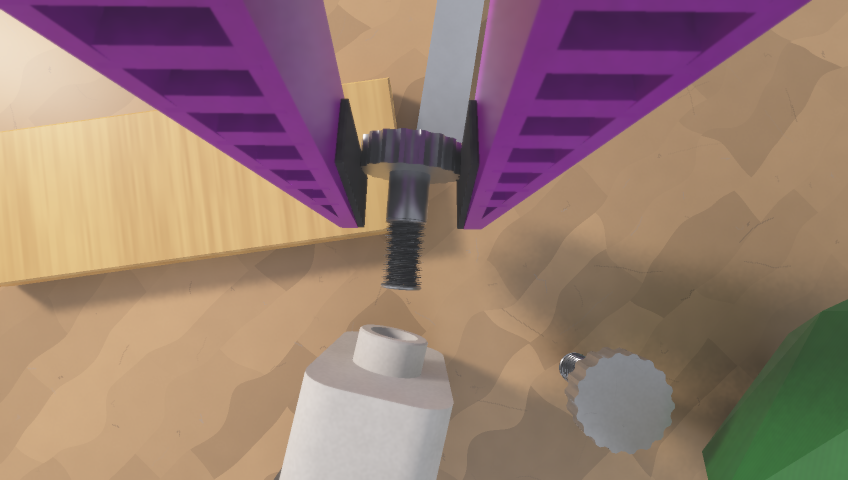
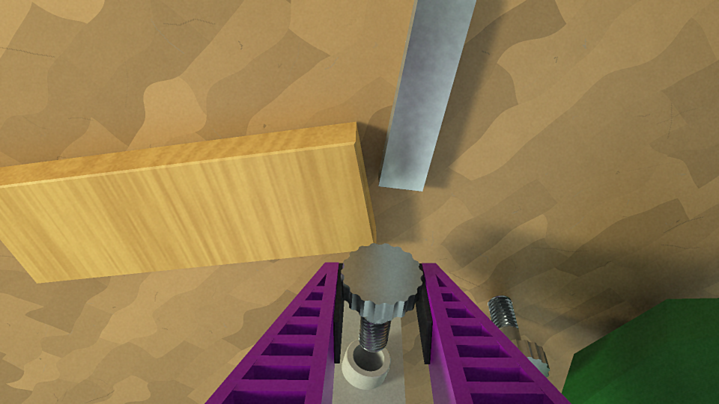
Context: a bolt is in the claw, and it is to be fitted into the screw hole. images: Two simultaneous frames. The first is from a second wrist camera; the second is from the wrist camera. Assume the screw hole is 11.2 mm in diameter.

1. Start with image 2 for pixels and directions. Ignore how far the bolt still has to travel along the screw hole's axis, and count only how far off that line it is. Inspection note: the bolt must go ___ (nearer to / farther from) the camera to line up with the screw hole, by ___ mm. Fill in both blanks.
Farther from, 1 mm
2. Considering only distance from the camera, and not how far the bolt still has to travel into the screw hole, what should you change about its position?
Move it farther from the camera
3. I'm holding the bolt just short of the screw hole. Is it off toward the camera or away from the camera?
It's off toward the camera.
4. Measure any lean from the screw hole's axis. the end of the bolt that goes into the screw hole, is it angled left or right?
right
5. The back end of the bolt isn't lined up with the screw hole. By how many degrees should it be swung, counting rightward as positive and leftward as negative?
+8°
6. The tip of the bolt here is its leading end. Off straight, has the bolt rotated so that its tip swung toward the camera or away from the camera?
Away from the camera
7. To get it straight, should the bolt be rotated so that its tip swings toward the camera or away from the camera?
Toward the camera
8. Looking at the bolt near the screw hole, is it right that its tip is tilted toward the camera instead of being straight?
No
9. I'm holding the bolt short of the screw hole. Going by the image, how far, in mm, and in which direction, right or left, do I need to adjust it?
1 mm, right
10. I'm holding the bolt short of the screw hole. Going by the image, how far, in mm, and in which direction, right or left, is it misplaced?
1 mm, left
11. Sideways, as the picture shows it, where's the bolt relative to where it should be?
Too far left
